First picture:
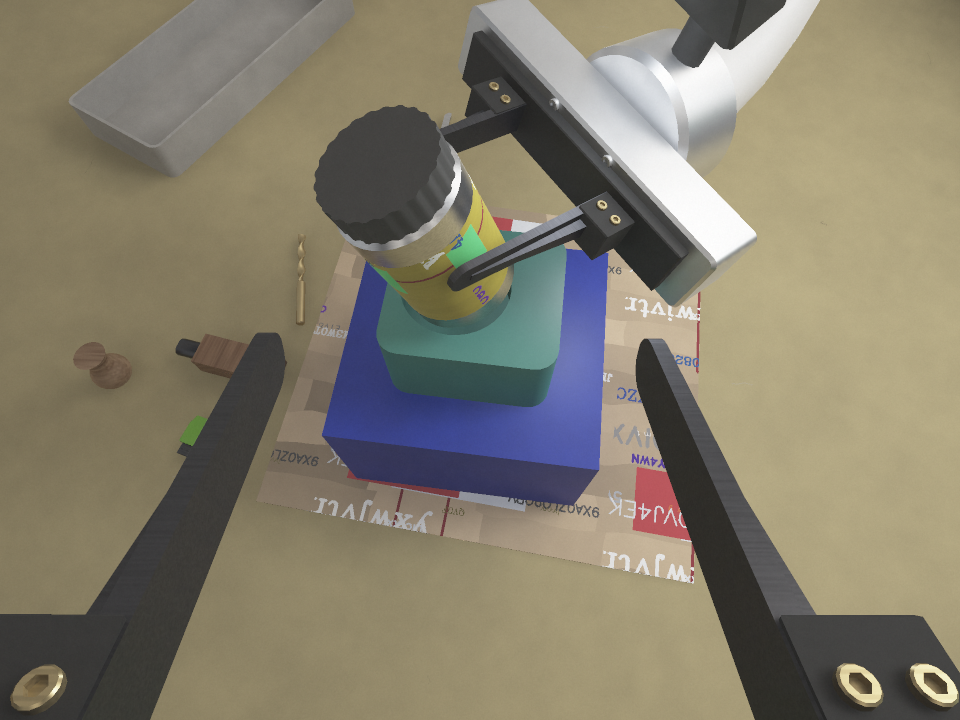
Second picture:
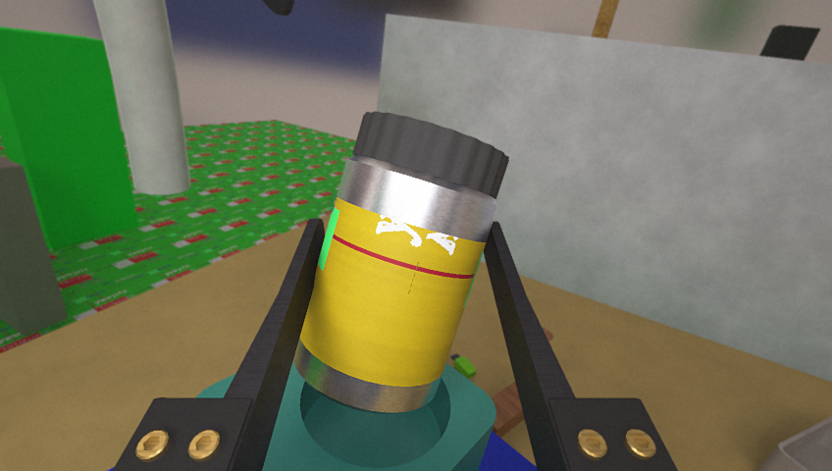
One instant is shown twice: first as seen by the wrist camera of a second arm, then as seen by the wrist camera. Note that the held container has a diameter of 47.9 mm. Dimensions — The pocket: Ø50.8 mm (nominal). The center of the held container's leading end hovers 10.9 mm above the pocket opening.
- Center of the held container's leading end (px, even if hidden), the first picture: (462, 279)
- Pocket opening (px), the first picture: (455, 285)
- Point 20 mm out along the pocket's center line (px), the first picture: (453, 260)
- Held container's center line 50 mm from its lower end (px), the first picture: (412, 212)
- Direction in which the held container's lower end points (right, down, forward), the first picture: [0.33, 0.36, 0.87]
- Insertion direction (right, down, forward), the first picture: [0.00, 0.42, 0.91]
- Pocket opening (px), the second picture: (377, 394)
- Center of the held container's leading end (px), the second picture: (365, 370)
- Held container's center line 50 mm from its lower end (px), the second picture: (409, 225)
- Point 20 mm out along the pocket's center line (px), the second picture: (384, 349)
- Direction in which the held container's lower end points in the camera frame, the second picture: [-0.29, 0.95, 0.11]
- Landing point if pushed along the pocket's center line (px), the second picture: (362, 394)
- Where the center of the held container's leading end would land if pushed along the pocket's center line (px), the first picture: (463, 292)
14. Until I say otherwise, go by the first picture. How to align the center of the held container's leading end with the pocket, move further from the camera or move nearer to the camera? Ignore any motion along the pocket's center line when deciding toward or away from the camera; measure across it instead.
Further
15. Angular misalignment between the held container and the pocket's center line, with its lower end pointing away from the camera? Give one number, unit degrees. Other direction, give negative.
1
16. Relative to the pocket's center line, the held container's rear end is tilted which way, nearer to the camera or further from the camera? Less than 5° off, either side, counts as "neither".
neither
